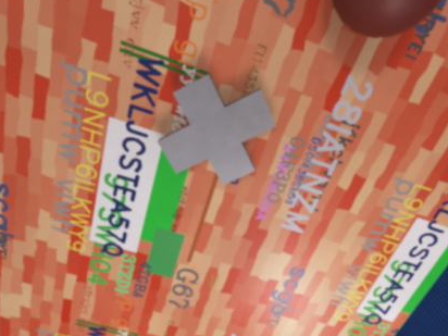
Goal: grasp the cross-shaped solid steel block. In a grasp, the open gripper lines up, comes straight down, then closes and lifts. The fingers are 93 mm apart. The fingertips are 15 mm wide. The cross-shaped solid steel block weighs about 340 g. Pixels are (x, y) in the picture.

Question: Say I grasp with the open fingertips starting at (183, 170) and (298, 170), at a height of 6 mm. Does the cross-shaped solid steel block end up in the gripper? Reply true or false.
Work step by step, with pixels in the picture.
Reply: Way in: a finger hits the cross-shaped solid steel block at (179, 172).
Answer: false
